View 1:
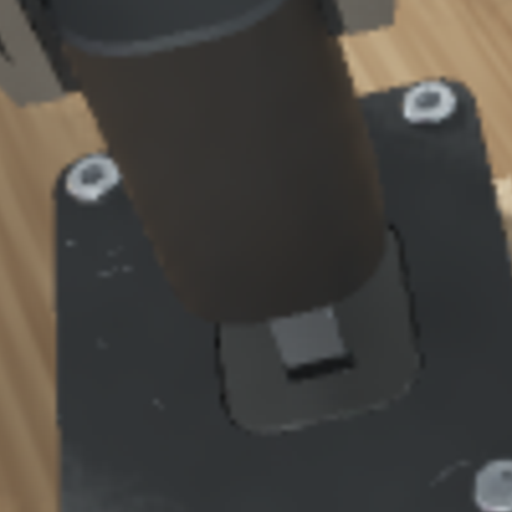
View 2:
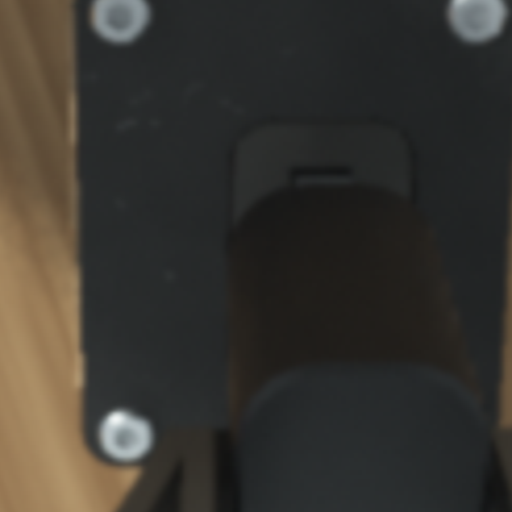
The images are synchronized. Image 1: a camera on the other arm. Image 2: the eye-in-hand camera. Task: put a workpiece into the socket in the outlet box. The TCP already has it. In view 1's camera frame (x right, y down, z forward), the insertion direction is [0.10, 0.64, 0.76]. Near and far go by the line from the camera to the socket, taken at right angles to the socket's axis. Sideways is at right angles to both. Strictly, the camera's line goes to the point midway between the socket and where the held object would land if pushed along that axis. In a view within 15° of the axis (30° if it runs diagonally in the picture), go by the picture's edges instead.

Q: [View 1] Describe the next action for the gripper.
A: It's lined up and straight, so push it straight in.
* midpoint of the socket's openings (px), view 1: (313, 318)
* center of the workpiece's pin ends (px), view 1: (309, 310)
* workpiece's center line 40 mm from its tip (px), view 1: (217, 62)
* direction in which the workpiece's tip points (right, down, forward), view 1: [0.10, 0.64, 0.76]
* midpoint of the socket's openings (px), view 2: (321, 226)
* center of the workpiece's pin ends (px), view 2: (321, 232)
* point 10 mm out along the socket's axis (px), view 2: (326, 263)
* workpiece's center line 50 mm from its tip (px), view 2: (355, 461)
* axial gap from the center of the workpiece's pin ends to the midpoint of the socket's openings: 1.7 mm
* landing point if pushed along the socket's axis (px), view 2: (320, 226)
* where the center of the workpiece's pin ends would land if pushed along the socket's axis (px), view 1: (313, 319)
